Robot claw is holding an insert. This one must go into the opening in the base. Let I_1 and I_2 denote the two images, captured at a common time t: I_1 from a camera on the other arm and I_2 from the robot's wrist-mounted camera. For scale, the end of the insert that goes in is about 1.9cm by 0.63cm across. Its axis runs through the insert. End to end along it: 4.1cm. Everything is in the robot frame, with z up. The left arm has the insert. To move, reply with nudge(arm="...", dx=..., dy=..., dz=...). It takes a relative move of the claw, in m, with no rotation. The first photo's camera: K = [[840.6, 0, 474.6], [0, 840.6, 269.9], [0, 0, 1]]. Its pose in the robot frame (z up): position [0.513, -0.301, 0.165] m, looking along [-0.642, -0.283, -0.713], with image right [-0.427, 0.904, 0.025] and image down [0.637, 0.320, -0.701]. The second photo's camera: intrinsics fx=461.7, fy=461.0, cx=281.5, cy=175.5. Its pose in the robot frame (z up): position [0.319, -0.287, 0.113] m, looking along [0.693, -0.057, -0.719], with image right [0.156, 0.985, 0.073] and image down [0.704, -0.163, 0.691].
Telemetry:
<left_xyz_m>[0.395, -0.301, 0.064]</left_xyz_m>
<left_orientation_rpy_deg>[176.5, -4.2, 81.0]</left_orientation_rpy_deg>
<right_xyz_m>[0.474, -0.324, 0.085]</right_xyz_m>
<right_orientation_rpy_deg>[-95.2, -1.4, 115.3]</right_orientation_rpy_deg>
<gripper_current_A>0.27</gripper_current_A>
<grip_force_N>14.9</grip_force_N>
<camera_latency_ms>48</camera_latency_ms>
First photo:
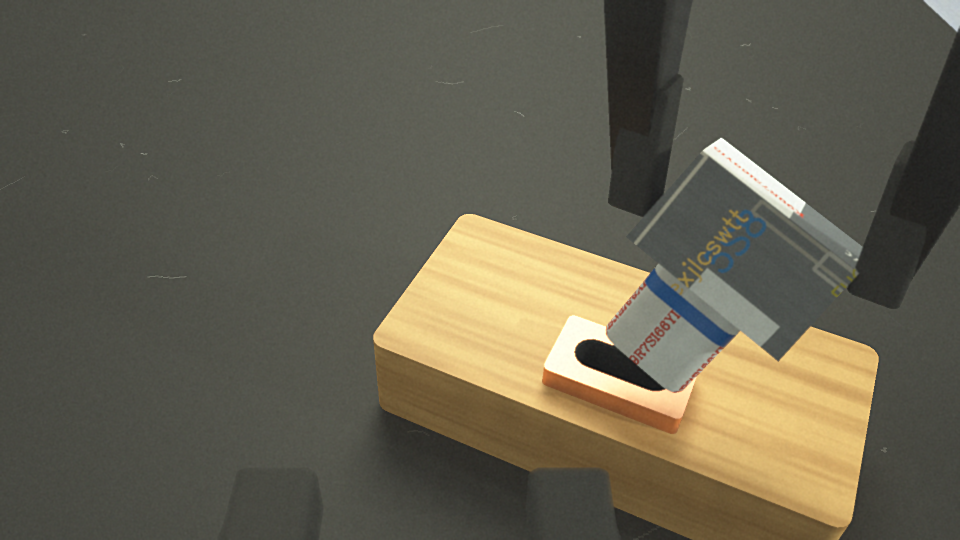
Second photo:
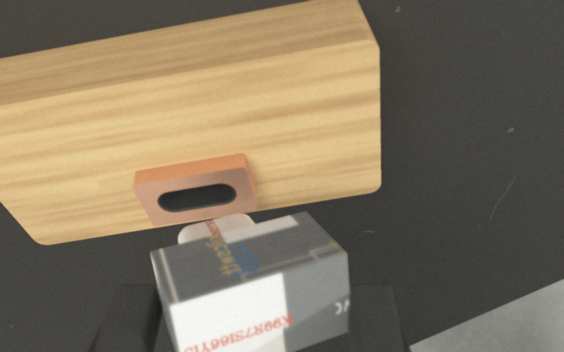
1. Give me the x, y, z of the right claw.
[0.474, -0.324, 0.085]
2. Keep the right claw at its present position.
nudge(arm="right", dx=0.000, dy=0.000, dz=0.000)
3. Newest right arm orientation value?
[-95.2, -1.4, 115.3]
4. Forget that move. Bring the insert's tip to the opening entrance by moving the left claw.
nudge(arm="left", dx=-0.004, dy=-0.004, dz=-0.008)
